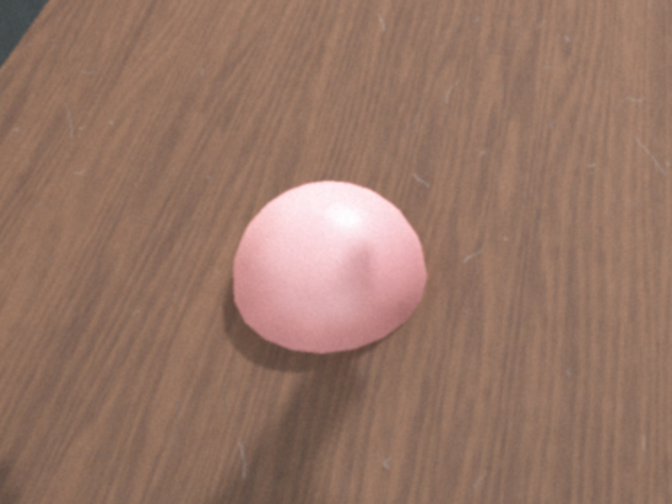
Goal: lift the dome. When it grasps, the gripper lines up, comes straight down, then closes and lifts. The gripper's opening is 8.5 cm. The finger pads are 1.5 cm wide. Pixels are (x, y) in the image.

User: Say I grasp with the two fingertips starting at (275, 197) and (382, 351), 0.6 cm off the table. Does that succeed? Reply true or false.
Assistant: true
